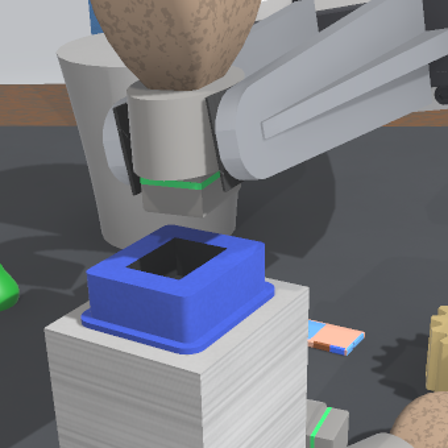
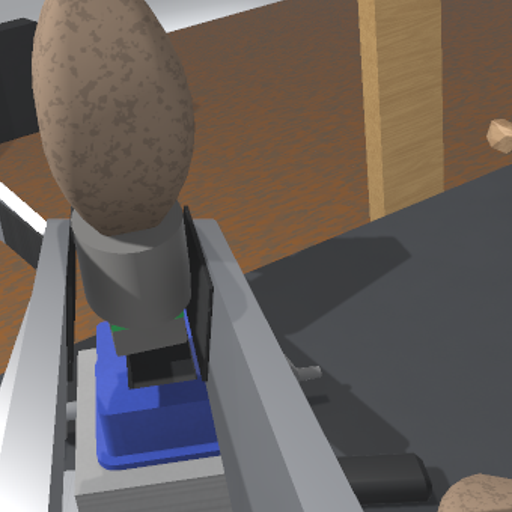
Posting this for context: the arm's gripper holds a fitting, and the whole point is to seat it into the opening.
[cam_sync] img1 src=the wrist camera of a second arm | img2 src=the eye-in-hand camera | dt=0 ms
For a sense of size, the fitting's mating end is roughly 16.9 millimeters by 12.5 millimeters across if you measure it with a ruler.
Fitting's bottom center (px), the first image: (193, 200)
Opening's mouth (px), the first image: (177, 257)
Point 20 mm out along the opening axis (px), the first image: (171, 156)
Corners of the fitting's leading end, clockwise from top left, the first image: (146, 211), (185, 185), (239, 190), (202, 218)
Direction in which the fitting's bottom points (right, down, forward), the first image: [0.07, 0.87, 0.49]
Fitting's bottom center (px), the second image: (143, 323)
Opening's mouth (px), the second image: (158, 355)
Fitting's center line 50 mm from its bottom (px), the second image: (100, 59)
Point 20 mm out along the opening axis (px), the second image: (142, 265)
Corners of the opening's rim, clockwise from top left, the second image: (124, 334), (185, 324), (197, 379), (128, 389)
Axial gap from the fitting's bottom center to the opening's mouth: 10.5 mm
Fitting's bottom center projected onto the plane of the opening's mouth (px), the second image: (152, 370)
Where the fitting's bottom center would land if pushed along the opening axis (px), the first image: (195, 251)
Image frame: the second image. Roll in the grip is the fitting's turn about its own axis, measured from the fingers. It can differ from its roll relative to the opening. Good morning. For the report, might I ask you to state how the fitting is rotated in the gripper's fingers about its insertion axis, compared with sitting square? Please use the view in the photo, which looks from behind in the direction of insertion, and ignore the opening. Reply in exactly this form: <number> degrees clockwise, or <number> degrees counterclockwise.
7 degrees counterclockwise
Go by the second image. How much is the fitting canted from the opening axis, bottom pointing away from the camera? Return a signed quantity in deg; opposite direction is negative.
0
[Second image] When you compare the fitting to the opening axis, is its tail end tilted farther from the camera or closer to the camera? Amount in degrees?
0°
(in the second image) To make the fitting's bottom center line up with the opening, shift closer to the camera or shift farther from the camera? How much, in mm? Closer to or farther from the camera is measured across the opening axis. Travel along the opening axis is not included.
Farther, 4.1 mm
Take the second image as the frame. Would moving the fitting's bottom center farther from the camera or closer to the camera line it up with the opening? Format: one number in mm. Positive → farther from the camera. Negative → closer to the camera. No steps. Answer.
4.1
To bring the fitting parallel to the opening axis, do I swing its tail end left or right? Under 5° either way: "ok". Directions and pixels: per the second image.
ok
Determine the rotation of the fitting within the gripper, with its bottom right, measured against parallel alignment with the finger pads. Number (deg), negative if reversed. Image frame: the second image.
9
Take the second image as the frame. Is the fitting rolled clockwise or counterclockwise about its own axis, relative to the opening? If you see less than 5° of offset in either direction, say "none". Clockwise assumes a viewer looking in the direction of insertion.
Counterclockwise
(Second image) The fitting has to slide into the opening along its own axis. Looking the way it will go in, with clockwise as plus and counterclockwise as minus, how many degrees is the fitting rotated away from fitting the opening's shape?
-7°
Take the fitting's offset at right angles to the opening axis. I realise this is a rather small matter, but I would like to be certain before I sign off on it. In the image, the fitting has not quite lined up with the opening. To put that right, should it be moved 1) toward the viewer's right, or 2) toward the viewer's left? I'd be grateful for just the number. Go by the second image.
1
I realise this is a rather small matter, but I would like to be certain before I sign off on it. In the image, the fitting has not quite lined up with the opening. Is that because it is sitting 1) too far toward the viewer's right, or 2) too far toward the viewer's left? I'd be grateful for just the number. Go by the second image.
2
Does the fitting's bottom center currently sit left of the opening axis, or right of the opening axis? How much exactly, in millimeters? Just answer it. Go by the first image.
Right, 3.6 mm
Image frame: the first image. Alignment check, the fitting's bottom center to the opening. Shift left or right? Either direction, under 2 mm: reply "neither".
Left
